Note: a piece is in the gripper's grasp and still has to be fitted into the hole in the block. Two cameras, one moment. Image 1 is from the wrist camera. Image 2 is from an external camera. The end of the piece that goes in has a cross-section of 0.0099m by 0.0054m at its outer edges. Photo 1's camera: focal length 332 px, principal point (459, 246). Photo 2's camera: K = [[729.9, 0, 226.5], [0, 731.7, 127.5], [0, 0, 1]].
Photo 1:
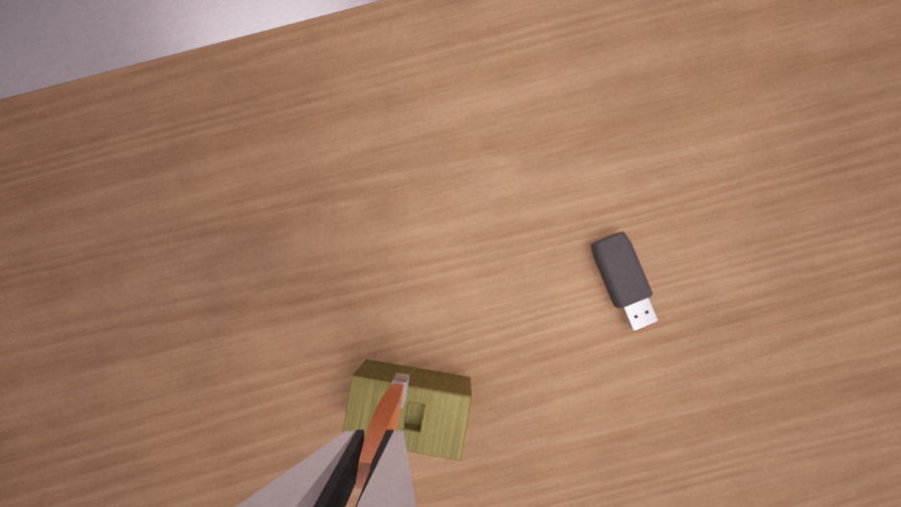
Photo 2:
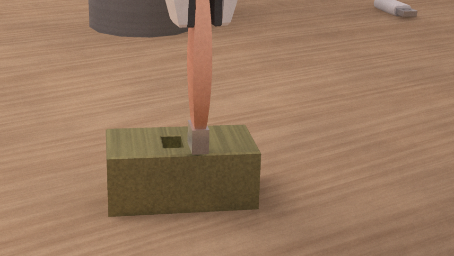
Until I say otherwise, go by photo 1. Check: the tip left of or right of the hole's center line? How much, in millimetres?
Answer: left, 9 mm
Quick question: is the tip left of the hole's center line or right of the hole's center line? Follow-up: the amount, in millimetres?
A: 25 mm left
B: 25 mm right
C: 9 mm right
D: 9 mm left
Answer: D
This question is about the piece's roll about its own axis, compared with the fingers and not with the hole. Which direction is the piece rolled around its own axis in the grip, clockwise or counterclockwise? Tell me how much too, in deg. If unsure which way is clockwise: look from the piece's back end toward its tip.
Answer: clockwise, 8 deg
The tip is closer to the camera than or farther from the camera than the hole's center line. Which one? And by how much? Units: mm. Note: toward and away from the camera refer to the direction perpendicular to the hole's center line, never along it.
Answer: closer, 12 mm
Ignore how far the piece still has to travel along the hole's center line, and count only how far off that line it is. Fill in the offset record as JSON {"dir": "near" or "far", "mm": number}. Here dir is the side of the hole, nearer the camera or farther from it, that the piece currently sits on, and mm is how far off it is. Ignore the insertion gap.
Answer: {"dir": "near", "mm": 12}
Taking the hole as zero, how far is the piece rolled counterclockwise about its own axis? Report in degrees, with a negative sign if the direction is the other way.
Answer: +2
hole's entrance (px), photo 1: (413, 417)
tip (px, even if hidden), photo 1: (401, 385)
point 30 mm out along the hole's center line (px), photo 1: (400, 465)
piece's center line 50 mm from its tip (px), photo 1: (366, 467)
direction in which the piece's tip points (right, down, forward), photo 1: [0.00, 0.00, 1.00]
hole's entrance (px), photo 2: (172, 141)
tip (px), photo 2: (197, 148)
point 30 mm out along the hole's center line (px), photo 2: (172, 55)
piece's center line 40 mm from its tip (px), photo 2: (200, 26)
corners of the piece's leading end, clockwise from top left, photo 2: (188, 143), (203, 143), (208, 154), (192, 154)
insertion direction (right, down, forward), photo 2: [-0.03, 0.94, 0.35]
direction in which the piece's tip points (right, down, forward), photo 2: [-0.03, 0.94, 0.35]
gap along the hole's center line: 2 mm
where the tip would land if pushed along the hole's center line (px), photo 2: (197, 155)
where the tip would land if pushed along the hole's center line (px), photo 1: (402, 383)
